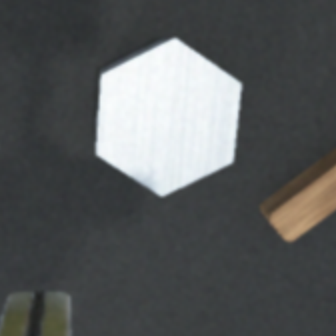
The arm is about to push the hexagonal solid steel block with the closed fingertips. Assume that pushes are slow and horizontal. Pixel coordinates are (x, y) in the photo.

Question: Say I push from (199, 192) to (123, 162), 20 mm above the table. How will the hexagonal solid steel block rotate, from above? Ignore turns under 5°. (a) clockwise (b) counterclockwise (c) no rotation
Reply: a
